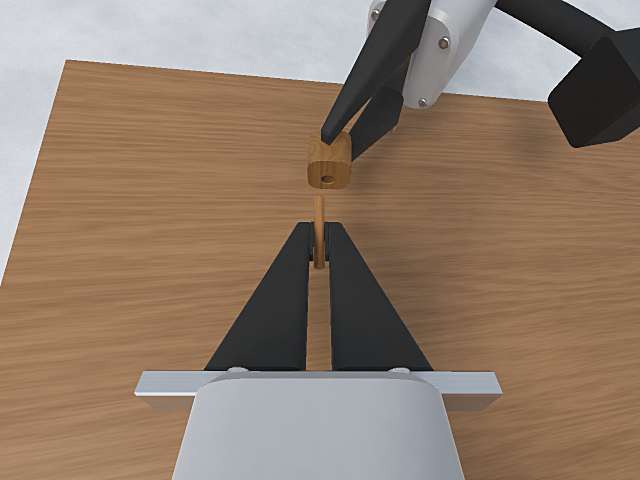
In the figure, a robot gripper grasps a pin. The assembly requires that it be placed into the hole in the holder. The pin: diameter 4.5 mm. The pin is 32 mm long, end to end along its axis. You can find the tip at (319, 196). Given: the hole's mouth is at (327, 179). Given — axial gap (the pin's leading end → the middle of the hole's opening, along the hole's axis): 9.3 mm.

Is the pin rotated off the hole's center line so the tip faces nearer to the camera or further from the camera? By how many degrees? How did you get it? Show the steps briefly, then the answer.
If it were straight, the pin would be seen about 57° from end-on
It's seen about 62° from end-on
Its rear end leans 62 - 57 = 5° further from the camera, so its tip points nearer to the camera
Answer: nearer, 5°
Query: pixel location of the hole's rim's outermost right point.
(334, 180)
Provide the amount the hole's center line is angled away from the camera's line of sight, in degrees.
54°
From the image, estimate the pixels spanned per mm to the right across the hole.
2.2
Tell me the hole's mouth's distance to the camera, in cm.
13.2 cm
